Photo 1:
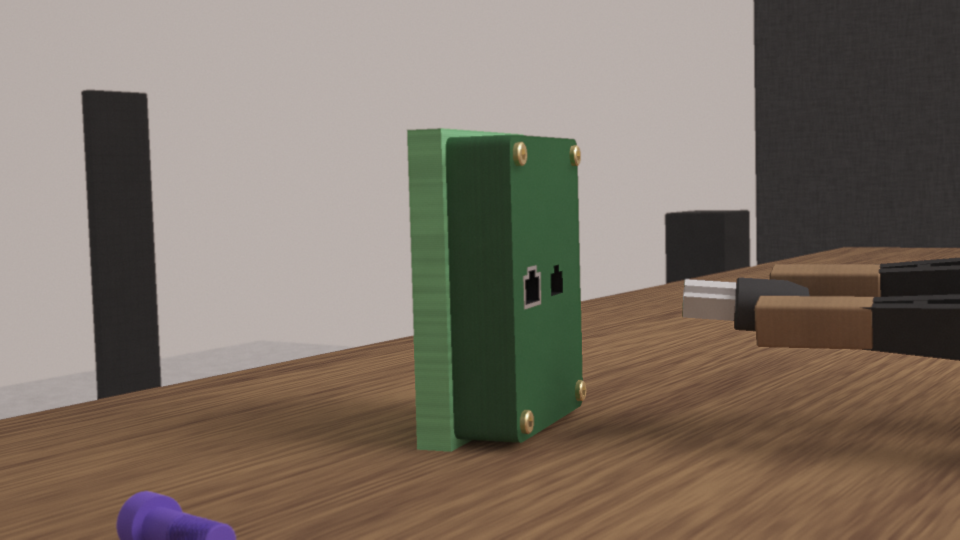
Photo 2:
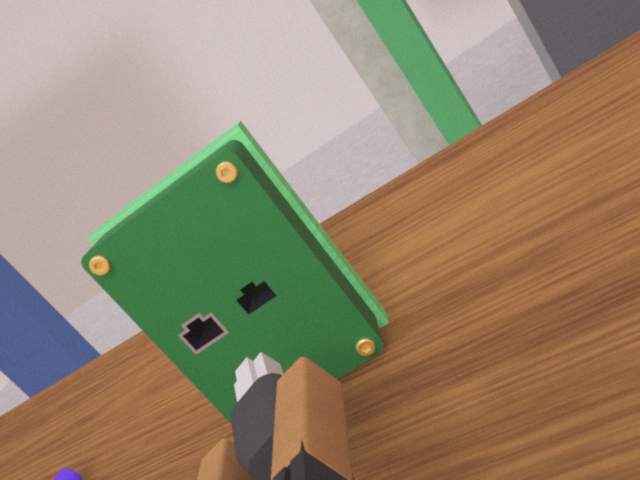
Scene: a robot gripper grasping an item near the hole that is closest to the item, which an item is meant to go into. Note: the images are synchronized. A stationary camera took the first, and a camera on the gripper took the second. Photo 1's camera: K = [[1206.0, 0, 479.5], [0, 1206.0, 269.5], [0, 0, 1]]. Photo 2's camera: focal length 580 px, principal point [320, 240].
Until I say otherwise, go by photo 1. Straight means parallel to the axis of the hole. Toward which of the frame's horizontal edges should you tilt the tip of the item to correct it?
Toward the bottom edge
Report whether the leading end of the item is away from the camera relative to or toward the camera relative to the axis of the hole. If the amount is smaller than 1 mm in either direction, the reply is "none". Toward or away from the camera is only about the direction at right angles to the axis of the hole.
none
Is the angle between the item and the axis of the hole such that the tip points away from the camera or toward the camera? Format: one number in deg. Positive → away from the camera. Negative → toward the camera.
-11
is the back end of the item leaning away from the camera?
yes
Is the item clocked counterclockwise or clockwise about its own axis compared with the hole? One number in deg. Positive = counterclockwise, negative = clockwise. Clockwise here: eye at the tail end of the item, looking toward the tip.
14
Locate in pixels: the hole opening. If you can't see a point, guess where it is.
[556, 283]
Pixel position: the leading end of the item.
[683, 299]
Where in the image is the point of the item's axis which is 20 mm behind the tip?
[752, 304]
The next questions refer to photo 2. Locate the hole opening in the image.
[256, 297]
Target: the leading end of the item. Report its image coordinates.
[257, 373]
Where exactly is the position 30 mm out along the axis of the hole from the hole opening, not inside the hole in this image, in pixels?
[248, 344]
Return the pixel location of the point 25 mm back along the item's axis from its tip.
[271, 428]
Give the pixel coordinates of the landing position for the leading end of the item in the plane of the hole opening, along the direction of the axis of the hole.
[265, 307]
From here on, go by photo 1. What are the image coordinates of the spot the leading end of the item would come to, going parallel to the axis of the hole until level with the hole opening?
[557, 298]
